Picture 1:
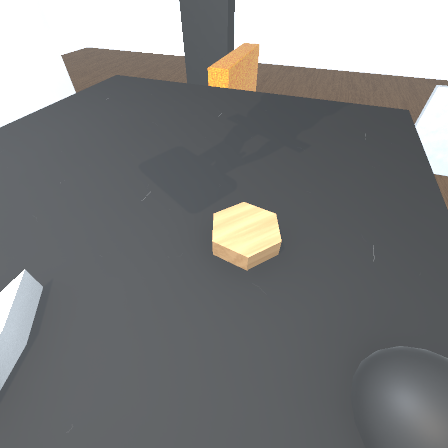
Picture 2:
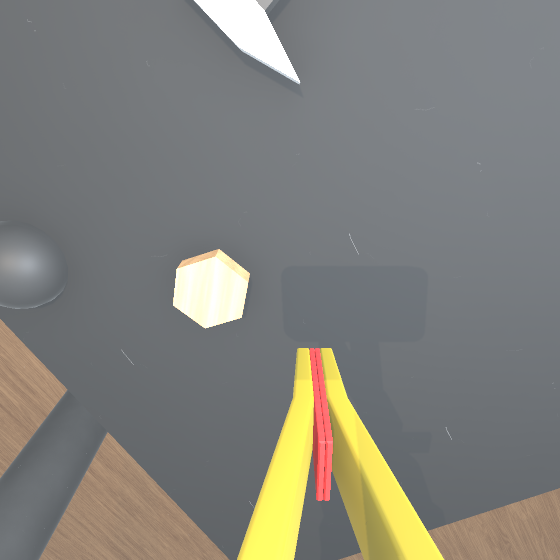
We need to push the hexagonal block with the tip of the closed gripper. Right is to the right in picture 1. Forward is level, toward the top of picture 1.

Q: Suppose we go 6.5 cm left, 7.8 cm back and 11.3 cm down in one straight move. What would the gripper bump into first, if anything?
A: Nothing
